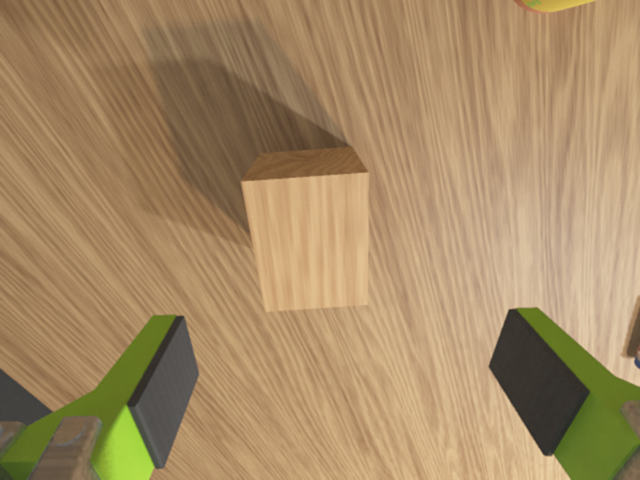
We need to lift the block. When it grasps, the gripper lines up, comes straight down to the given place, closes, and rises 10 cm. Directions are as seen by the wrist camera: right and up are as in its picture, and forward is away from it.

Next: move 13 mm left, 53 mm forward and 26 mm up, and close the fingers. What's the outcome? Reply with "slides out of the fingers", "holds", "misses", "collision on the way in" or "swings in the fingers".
misses

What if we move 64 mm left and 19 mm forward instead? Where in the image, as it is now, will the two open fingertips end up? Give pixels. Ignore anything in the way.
[35, 327] and [293, 322]

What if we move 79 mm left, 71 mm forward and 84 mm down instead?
[98, 459] and [273, 453]

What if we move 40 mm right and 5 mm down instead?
[325, 363] and [626, 356]

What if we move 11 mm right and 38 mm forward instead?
[255, 314] and [470, 309]
